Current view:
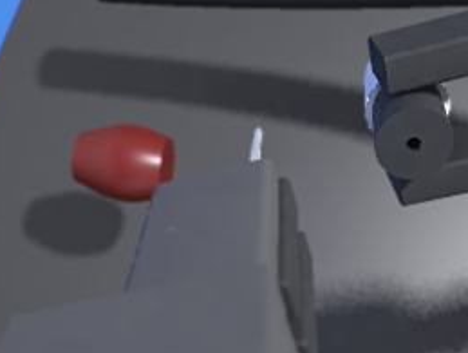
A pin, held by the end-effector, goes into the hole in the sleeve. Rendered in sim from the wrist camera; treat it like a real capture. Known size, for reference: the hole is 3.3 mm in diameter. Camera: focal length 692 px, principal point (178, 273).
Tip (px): (258, 127)
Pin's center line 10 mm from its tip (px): (254, 152)
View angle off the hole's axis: 23°
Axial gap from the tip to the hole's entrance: 16.0 mm
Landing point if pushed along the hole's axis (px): (267, 100)
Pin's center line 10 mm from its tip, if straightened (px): (252, 147)

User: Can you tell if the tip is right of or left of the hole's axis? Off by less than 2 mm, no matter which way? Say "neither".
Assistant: Left

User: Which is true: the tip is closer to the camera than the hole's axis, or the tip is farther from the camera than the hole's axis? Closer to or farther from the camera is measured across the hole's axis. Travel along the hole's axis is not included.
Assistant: Closer

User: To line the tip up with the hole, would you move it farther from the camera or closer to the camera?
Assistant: Farther

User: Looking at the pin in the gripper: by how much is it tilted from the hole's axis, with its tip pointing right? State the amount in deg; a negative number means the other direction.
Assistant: -2

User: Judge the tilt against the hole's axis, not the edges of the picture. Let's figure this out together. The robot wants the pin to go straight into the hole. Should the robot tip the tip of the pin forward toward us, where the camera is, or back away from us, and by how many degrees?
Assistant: Back away from us, 6 degrees.
